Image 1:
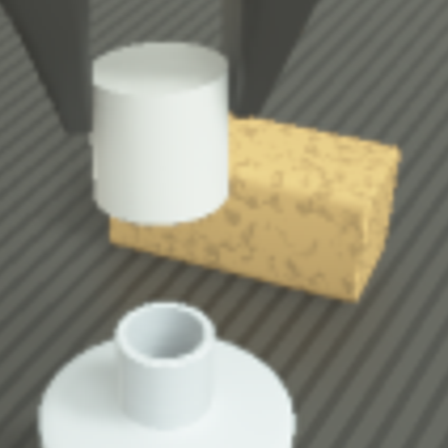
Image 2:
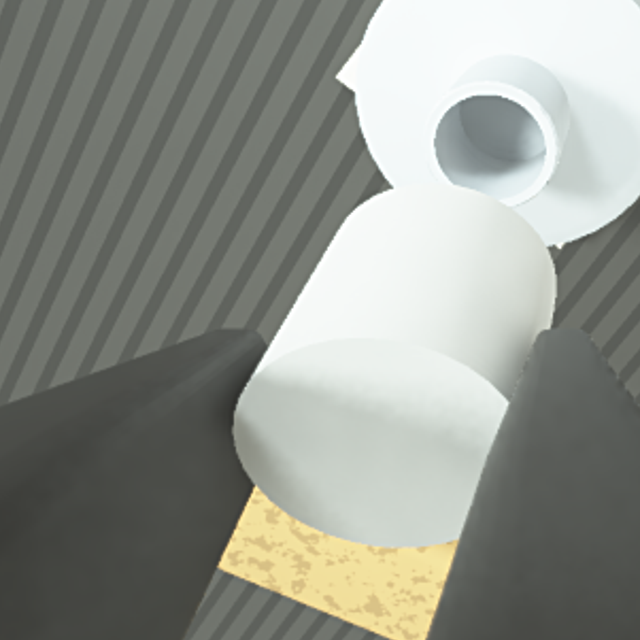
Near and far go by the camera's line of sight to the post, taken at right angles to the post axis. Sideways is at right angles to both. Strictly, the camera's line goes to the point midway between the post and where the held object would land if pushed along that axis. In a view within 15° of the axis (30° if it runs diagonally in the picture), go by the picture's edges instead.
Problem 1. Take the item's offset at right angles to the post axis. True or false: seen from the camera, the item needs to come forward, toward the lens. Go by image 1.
True

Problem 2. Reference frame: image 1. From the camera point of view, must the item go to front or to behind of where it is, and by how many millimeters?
To front, 5.9 mm

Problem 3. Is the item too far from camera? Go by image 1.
Yes

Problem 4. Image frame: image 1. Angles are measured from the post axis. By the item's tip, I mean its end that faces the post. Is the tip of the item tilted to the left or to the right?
The tip is tilted to the right.

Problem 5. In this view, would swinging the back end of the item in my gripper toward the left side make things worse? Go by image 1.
Yes

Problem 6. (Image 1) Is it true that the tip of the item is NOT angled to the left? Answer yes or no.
yes

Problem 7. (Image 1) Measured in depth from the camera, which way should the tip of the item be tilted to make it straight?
Away from the camera

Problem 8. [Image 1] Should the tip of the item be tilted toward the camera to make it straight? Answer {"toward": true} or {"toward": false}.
{"toward": false}

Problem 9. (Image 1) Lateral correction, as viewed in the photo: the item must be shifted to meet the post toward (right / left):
Right

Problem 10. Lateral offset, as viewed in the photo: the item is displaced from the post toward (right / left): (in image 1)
Left

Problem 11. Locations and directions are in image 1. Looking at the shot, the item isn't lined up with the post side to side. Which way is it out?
Left
